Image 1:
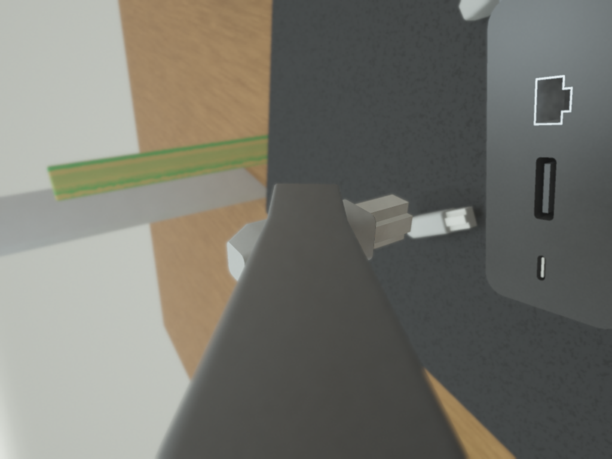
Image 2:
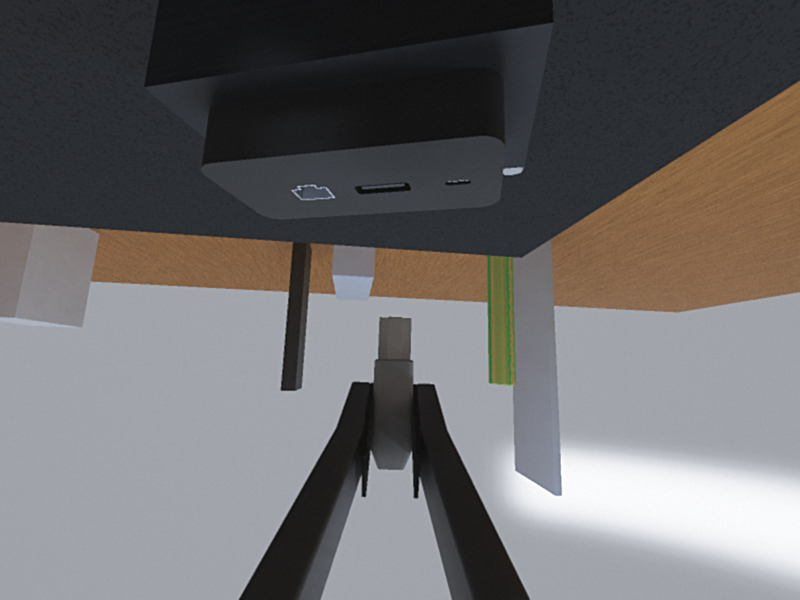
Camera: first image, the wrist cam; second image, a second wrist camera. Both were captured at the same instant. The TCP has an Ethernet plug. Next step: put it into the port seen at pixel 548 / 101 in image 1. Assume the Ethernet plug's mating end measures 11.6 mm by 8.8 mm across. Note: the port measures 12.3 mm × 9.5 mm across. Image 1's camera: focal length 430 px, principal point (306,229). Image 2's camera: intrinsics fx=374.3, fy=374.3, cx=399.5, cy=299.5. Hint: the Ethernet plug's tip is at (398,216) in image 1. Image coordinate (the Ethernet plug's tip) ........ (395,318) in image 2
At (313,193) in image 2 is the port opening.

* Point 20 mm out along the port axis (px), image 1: (505,108)
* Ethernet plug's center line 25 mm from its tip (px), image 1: (328,237)
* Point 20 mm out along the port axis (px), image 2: (309,247)
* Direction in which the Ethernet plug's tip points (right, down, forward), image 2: [0.03, -0.98, 0.18]
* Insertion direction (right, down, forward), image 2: [0.03, -0.98, 0.18]
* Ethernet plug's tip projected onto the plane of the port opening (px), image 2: (398,210)
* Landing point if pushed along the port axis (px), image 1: (491,188)

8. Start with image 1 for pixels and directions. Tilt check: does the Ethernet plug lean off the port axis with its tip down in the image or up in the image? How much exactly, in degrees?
0°

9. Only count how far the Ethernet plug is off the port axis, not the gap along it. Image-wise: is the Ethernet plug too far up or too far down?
Too far down

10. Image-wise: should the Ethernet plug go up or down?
Up

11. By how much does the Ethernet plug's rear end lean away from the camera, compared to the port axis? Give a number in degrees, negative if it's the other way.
0

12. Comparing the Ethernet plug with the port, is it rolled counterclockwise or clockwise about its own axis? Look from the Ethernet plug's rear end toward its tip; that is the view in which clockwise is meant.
Clockwise

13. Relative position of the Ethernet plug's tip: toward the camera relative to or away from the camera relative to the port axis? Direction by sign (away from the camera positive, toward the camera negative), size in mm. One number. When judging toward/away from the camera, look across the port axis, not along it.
+24.1

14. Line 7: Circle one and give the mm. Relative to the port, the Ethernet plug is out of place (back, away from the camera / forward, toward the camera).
Back, away from the camera, 24.1 mm

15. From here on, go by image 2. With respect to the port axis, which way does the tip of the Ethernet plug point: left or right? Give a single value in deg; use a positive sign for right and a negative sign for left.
0
